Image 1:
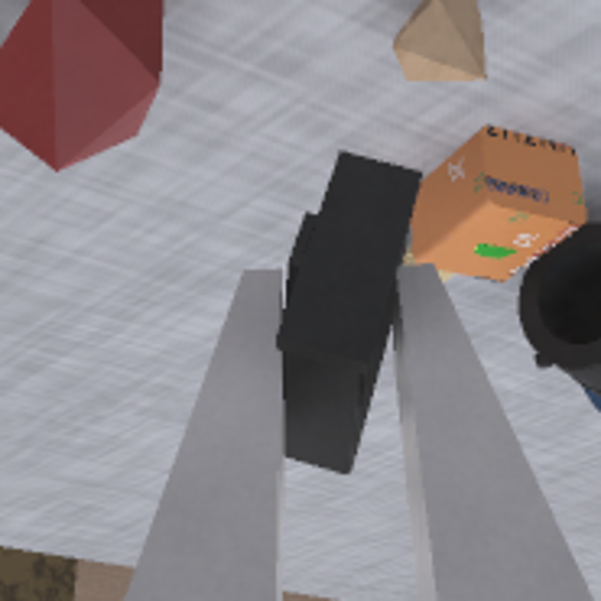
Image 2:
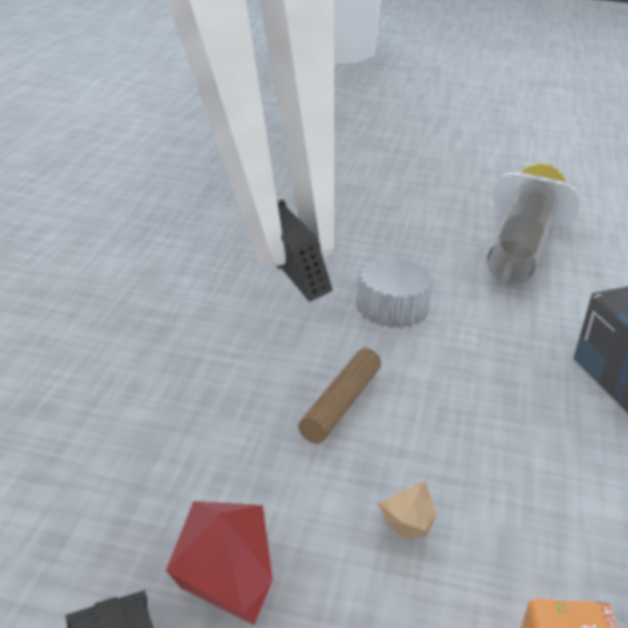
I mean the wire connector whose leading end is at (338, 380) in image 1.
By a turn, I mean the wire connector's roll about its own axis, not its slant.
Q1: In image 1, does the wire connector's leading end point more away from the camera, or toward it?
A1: Away
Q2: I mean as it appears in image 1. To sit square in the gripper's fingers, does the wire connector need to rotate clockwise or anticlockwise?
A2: Anticlockwise
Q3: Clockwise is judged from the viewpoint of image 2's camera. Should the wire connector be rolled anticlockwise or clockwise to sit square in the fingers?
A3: Clockwise
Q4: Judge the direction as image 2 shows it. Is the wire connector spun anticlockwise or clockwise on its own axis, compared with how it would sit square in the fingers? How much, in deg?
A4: Anticlockwise, 18 degrees
